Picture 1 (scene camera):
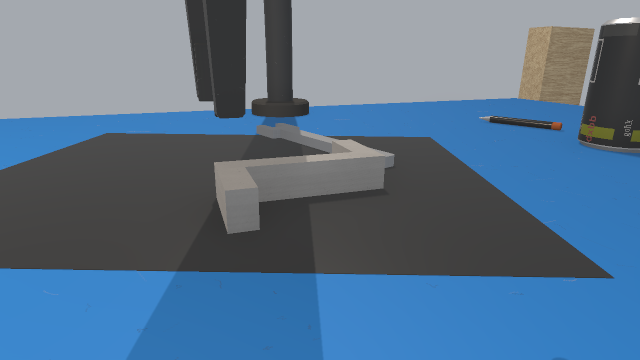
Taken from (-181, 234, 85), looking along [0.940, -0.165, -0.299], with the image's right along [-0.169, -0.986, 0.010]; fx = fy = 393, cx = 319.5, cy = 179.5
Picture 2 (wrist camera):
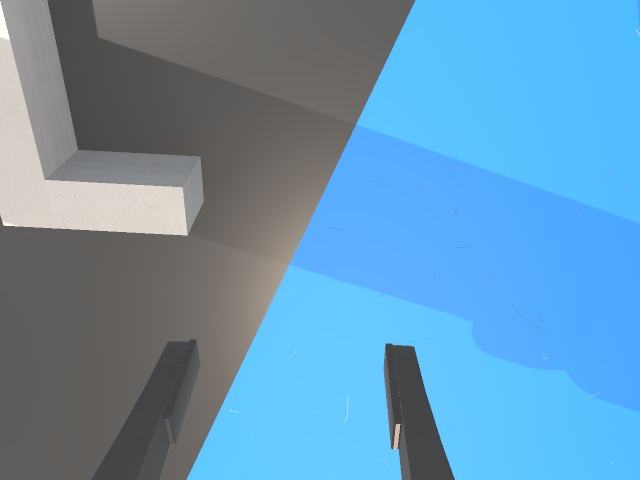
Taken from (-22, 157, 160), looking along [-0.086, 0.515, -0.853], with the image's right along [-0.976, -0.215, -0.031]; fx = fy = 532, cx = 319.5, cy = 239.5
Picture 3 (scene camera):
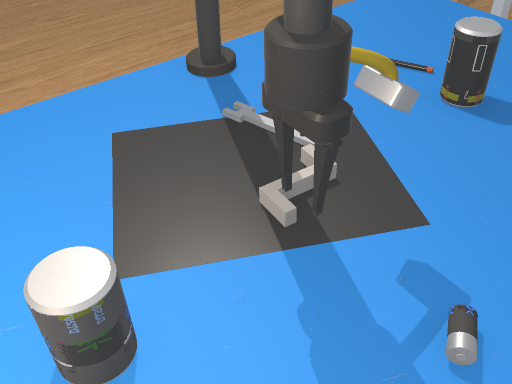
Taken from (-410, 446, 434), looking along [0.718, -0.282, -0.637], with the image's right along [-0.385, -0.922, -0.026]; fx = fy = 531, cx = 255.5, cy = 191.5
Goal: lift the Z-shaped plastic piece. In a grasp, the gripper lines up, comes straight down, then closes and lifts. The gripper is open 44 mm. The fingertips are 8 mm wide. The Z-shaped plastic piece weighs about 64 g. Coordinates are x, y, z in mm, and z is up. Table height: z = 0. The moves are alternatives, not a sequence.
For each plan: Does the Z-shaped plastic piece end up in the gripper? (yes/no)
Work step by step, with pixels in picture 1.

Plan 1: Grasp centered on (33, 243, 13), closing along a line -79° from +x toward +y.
Open fingertips: (197, 195) and (275, 186)
Their height above the table: 13 mm
Way in: clear.
The fingers overlap it by 10 mm from their tips.
Width at the pads: 15 mm
Once gripped, the pads press on it head-on.
Weight: about 64 g
Center of mass: (303, 176), 51 mm horizontally from the middle of where it's gripped
The pads can hold that.
Answer: yes

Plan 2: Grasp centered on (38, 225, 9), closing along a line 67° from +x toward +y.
Open fingertips: (235, 189) and (306, 195)
Their height above the table: 9 mm
Way in: a finger hits the Z-shaped plastic piece at (229, 169).
Answer: no

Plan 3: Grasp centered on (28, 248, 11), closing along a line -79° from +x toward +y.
Open fingertips: (187, 201) and (268, 192)
Their height above the table: 11 mm
Way in: clear.
The fingers overlap it by 12 mm from their tips.
Width at the pads: 16 mm
Once gripped, the pads press on it head-on.
Weight: about 64 g
Center of mass: (303, 176), 52 mm horizontally from the middle of where it's gripped
The pads can hold that.
Answer: yes
